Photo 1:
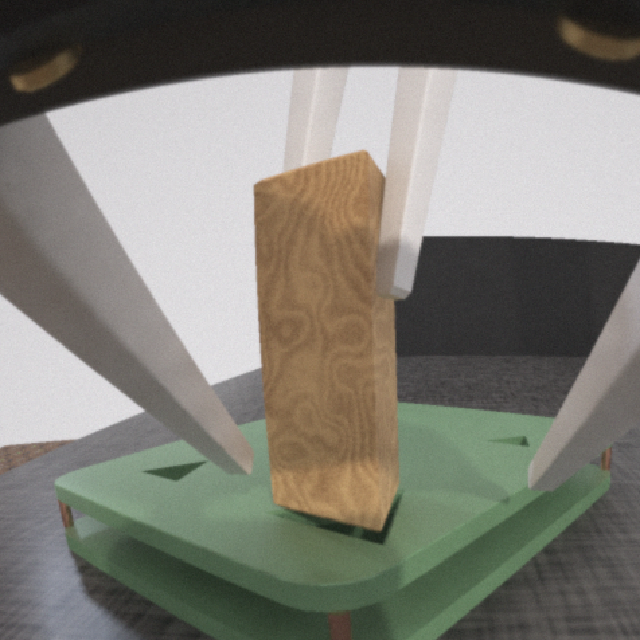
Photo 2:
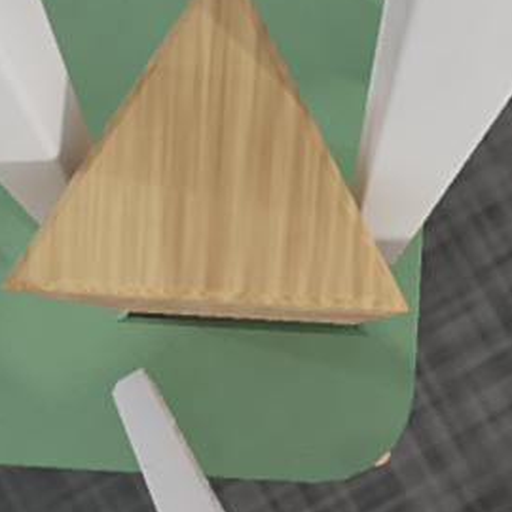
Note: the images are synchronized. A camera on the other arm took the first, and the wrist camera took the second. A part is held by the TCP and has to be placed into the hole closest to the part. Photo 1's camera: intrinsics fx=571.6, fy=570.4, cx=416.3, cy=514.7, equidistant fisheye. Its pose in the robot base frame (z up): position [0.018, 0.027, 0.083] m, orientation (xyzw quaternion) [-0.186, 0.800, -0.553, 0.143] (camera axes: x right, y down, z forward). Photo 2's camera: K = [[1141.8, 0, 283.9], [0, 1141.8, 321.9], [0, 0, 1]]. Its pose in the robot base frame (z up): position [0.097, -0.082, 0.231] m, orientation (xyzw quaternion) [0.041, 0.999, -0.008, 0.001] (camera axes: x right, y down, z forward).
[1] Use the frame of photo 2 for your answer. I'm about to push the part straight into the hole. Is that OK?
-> Yes. It's lined up and straight, so push it straight in.
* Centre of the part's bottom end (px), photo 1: (351, 507)
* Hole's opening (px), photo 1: (350, 513)
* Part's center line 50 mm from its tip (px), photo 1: (341, 327)
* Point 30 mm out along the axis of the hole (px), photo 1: (344, 407)
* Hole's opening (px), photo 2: (245, 255)
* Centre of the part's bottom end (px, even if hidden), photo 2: (245, 253)
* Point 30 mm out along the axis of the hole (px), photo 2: (238, 241)
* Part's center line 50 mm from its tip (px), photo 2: (232, 224)
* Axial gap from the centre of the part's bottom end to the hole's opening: 1.5 mm
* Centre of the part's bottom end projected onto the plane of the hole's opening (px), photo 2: (246, 253)
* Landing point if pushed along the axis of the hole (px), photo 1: (351, 512)
